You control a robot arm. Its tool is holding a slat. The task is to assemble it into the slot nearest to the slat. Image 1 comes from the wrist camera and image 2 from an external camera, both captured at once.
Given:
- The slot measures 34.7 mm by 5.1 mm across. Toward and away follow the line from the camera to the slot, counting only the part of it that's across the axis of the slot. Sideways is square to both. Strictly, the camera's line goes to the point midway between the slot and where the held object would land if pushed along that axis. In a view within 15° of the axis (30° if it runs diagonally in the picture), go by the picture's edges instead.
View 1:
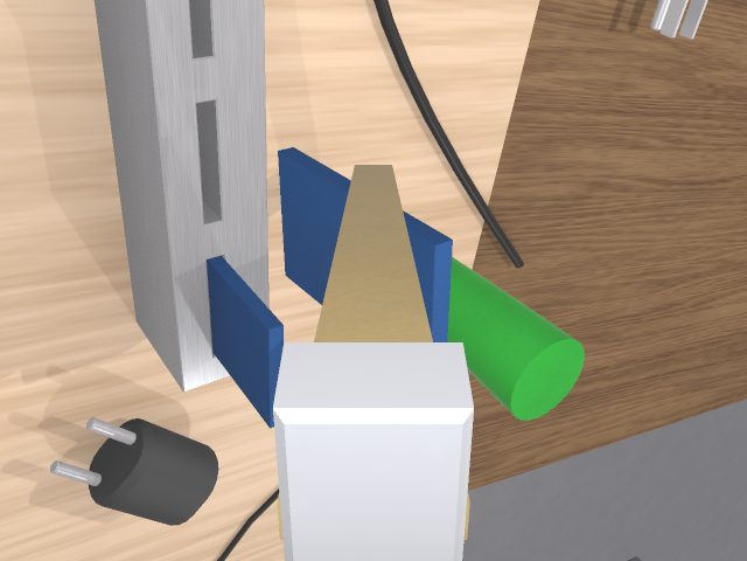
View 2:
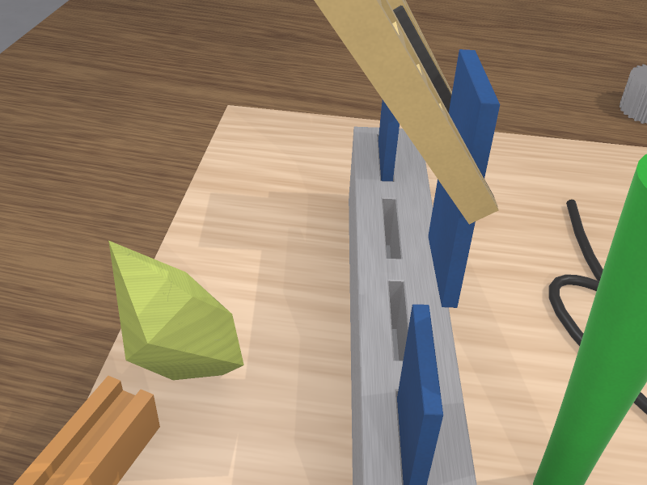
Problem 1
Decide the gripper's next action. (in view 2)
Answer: Tilt the slat's back end 6 degrees closer to the camera, pivoting on its tip. Move the slat 10.2 mm left and 2.2 mm farther from the camera. Then slide it straight in.
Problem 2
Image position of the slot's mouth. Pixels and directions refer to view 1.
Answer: (210, 165)
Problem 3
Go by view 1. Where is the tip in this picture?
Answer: (288, 213)
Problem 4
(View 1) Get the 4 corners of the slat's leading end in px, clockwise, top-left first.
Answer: (277, 150), (293, 146), (299, 270), (284, 275)
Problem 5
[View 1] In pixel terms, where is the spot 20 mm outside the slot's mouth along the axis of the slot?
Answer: (244, 197)
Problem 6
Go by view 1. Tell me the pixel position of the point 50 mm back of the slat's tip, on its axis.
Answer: (408, 297)
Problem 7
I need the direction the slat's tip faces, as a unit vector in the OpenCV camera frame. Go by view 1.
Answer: [-0.57, -0.41, 0.72]
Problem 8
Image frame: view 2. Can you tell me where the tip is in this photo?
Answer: (441, 270)
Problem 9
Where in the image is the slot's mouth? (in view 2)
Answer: (399, 317)
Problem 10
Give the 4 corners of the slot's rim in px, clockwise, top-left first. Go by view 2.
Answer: (388, 280), (403, 280), (411, 360), (394, 359)
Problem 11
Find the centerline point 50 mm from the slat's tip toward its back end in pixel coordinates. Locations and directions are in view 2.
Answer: (470, 113)
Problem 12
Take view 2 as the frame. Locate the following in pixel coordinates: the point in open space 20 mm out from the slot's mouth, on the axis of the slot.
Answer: (406, 272)
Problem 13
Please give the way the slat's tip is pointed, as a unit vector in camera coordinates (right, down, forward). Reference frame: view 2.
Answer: [-0.05, 0.82, 0.58]
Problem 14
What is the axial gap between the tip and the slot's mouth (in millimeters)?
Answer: 25.3 mm
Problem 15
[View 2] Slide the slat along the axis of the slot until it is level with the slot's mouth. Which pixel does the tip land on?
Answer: (430, 328)
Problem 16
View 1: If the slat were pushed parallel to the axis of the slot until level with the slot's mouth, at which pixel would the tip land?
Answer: (244, 172)
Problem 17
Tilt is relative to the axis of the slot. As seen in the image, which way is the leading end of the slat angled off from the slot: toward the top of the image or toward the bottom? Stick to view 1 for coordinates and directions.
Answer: bottom
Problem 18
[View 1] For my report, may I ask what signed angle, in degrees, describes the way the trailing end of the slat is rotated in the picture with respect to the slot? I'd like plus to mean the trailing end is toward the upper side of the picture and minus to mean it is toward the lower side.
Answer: +4°
